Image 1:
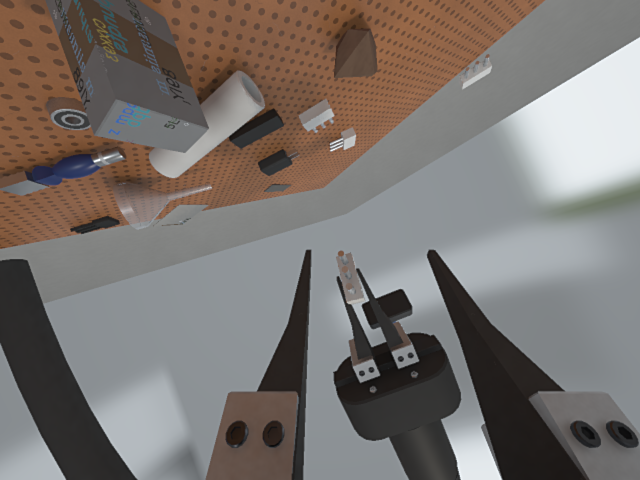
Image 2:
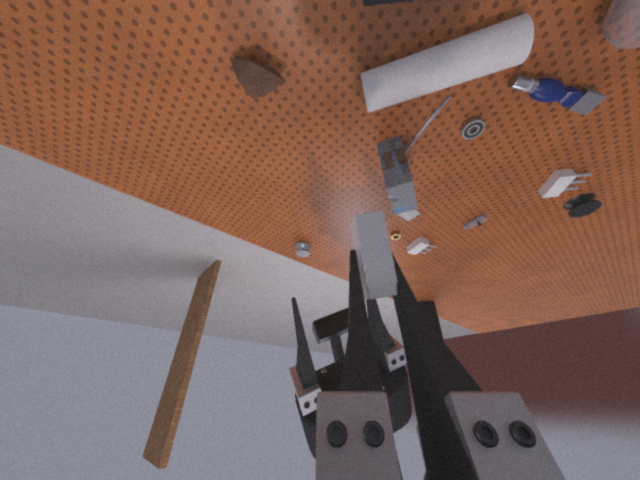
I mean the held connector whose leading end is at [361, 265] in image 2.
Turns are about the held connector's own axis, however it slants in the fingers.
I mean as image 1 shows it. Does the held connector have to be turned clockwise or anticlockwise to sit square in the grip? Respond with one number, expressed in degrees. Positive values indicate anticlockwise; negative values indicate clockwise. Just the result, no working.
8
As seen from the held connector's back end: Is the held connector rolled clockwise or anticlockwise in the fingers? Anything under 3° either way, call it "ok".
Anticlockwise
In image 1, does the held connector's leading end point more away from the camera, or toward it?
Toward
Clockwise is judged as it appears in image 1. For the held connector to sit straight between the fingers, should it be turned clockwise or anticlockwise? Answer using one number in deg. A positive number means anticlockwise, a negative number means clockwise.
8
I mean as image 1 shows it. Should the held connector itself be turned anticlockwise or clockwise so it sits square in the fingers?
Anticlockwise
